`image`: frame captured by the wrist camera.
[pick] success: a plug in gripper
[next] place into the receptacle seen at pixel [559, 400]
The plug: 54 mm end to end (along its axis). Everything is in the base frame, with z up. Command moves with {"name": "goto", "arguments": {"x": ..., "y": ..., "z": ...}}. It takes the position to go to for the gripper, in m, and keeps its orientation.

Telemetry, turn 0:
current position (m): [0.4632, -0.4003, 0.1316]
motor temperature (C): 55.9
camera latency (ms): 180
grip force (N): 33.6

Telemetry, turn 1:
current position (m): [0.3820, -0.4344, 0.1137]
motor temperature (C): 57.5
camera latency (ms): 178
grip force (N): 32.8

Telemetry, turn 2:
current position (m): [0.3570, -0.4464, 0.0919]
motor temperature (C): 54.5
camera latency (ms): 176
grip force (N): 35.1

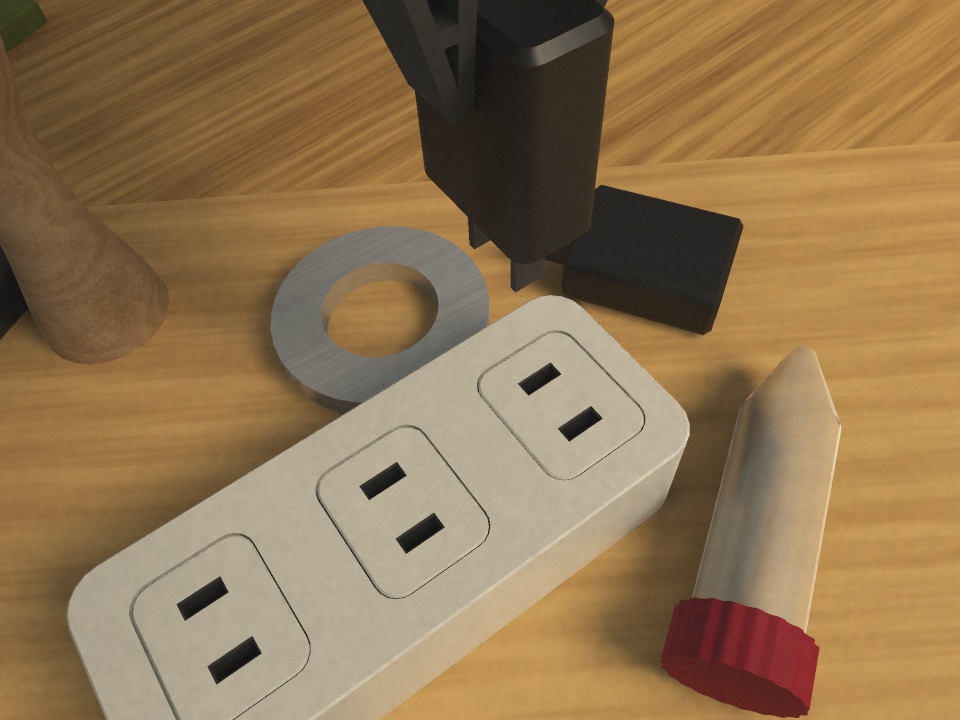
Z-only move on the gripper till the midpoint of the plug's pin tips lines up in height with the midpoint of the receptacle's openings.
{"name": "goto", "arguments": {"x": 0.3570, "y": -0.4464, "z": 0.0682}}

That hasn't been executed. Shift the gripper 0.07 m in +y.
{"name": "goto", "arguments": {"x": 0.3570, "y": -0.3764, "z": 0.0919}}

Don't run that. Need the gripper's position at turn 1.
[0.3820, -0.4344, 0.1137]
